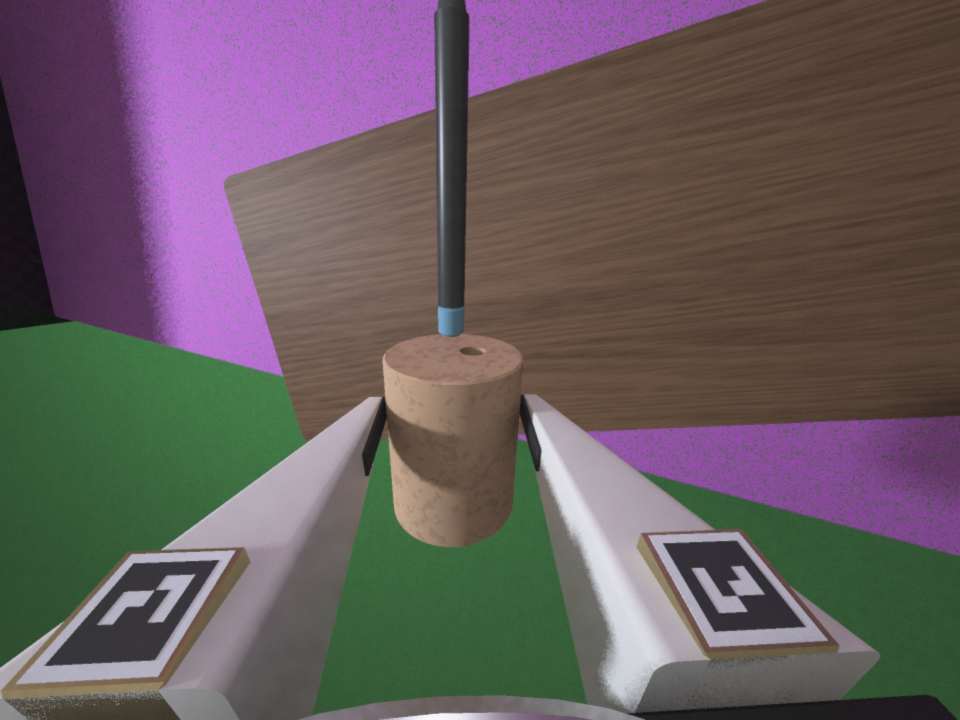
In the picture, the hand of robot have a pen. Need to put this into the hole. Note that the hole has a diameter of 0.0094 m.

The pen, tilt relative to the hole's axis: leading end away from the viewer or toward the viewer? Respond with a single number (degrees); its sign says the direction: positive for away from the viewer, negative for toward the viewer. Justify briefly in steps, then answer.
Leading end at (451, 333)
50 mm back along its center line: (451, 173)
If it were straight, that would be at (450, 174)
The difference has a component of 1.6 px toward the viewer
At about 0.5 px/mm, that's 1.6 / 0.5 = 3.2 mm
Its rear end leans asin(3.2 / 50) = 4° that way, so its leading end points away from the viewer
So: 4
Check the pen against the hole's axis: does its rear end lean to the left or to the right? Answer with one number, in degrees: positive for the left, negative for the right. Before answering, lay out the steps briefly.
Leading end at (451, 333)
50 mm back along its center line: (451, 173)
If it were straight, that would be at (450, 174)
The difference has a component of 1.3 px to the right
At about 3.38 px/mm, that's 1.3 / 3.38 = 0.4 mm
Its rear end leans asin(0.4 / 50) = 0° that way
So: 0
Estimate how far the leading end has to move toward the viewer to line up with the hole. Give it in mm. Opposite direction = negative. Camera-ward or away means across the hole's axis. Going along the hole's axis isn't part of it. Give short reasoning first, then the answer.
Leading end at (451, 333), hole at (472, 351)
Gap along the axis ≈ 6.3 mm
Pushed straight in, it lands at (451, 350)
Its miss has a component of 0.6 px away from the viewer
Scale that way ≈ 0.94 px/mm
Offset = 0.6 / 0.94 = 0.6 mm
So: 0.6
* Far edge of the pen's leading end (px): (451, 330)
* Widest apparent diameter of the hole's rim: 26 px
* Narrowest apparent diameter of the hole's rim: 9 px
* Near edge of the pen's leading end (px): (450, 336)
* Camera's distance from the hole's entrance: 12.3 cm
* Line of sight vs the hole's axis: 70°
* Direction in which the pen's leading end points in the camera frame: [-0.03, 0.91, 0.41]
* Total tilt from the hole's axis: 4°
